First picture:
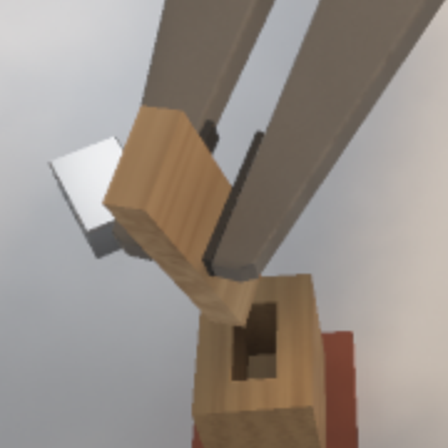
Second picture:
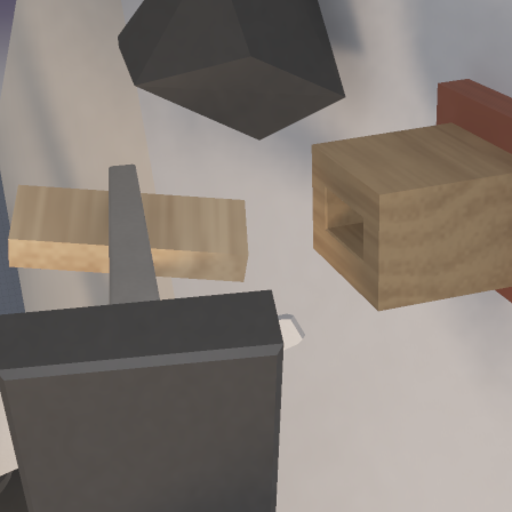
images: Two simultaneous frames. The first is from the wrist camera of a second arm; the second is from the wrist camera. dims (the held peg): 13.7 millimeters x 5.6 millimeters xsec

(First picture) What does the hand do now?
Swing the held peg's tail end 12° to the right and 11° further from the camera, pivoting on its tip. Turn it 19° anticlockwise, as seen from its tail end. Move the held peg 1.0 mm further from the camera. Then slide it straight in.
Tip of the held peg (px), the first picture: [240, 282]
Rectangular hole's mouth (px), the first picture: [254, 340]
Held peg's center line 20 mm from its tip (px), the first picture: [193, 222]
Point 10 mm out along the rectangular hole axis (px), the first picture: [245, 303]
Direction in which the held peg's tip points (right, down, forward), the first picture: [0.14, 0.41, 0.90]
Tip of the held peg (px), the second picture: [244, 240]
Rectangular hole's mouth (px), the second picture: [343, 224]
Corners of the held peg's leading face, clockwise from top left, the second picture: [244, 200], [248, 254], [243, 282], [240, 226]
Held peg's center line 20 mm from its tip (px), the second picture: [119, 232]
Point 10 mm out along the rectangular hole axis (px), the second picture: [284, 234]
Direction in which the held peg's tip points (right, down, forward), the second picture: [1.00, 0.07, 0.02]
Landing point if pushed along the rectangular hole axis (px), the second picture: [341, 223]
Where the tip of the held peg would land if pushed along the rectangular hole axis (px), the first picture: [256, 344]
